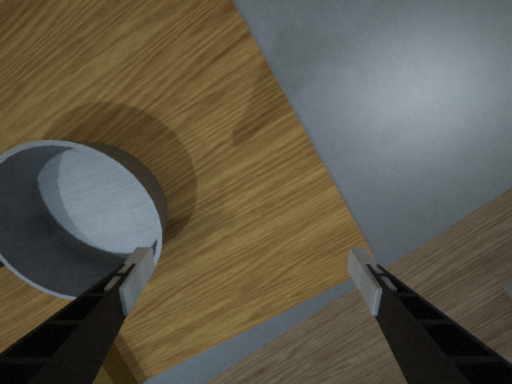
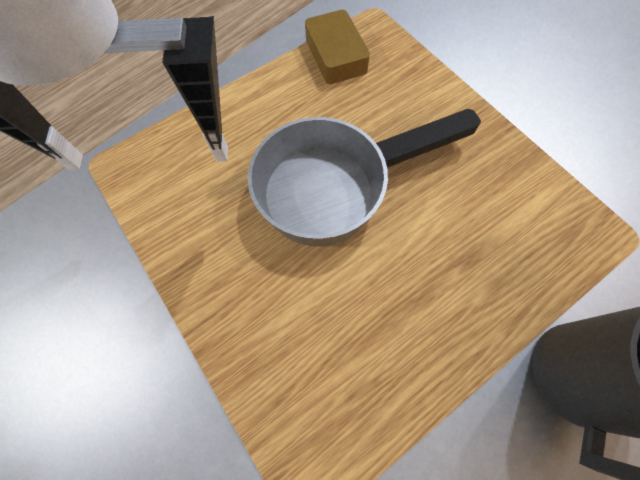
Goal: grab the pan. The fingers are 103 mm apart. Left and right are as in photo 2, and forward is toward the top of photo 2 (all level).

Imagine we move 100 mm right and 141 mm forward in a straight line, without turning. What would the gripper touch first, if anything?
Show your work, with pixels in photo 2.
Path of the gripper's tip: (149, 158) to (285, 24)
Height above the table: 92 mm to 92 mm
Nothing is in the way.
Answer: Nothing
